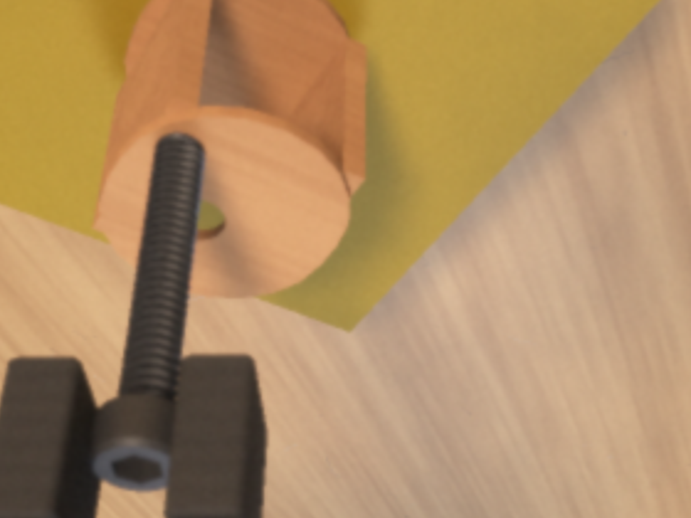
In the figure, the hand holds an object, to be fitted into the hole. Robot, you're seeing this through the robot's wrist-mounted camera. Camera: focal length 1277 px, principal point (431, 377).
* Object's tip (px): (180, 149)
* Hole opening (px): (195, 219)
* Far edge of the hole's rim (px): (193, 239)
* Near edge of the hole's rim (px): (198, 199)
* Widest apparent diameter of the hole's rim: 61 px
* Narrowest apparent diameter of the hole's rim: 40 px
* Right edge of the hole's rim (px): (225, 224)
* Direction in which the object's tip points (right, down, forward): [-0.02, -0.81, 0.59]
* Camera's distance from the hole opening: 16.1 cm
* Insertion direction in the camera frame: [-0.02, -0.81, 0.59]
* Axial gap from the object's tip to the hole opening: 0.1 mm
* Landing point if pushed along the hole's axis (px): (180, 148)

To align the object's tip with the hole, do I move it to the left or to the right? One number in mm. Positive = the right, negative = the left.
+2.8

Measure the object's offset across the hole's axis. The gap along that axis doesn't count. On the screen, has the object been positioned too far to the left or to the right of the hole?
It has been positioned too far to the left.

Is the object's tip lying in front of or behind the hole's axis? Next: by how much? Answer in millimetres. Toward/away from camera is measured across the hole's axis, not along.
In front, 11.5 mm

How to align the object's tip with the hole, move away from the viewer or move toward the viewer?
Away

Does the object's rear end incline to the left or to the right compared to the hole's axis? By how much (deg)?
0°

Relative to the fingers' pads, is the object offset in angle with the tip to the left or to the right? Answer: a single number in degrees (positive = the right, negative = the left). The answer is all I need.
0
